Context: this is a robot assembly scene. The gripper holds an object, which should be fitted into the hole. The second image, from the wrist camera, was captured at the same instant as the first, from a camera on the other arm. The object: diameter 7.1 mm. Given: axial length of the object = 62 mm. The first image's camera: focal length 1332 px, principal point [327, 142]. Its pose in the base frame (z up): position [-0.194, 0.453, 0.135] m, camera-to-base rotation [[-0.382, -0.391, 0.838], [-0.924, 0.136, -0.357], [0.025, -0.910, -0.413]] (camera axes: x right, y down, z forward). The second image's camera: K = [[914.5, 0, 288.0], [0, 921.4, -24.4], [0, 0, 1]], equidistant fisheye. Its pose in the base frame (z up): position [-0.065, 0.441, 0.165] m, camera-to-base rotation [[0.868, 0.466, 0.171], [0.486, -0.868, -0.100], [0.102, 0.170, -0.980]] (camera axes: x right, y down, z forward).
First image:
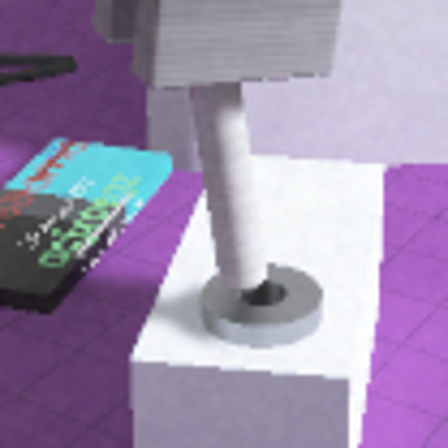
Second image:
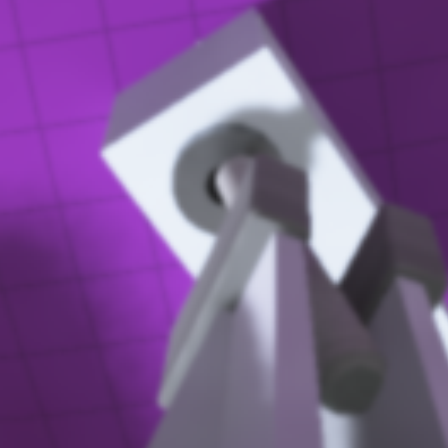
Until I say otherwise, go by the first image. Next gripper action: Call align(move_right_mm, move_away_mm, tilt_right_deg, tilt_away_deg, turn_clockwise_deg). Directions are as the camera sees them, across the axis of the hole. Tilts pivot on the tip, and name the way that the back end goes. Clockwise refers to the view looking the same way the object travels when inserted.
align(2.7, 0.8, 7, -2, 0)
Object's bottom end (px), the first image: [243, 283]
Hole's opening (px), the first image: [262, 293]
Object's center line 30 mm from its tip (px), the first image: [215, 92]
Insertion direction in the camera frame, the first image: [-0.03, 0.91, 0.41]
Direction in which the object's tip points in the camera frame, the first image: [0.11, 0.92, 0.39]
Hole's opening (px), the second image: [229, 185]
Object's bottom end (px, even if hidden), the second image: [239, 176]
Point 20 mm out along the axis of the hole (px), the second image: [235, 242]
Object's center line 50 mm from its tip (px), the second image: [323, 329]
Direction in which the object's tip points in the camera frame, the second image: [-0.22, -0.11, 0.97]
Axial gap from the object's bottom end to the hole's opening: 2 mm
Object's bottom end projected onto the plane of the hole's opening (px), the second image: [238, 171]
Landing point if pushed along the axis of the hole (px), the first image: [243, 296]
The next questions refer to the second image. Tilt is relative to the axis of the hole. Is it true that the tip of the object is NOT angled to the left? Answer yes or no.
no
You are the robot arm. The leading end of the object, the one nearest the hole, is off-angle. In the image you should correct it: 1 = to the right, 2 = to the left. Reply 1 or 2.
1
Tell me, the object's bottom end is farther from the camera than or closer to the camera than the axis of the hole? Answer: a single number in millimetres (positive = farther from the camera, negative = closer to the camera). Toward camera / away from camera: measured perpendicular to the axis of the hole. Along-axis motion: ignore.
-2
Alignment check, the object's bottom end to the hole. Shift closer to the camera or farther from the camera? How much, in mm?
Farther, 2 mm
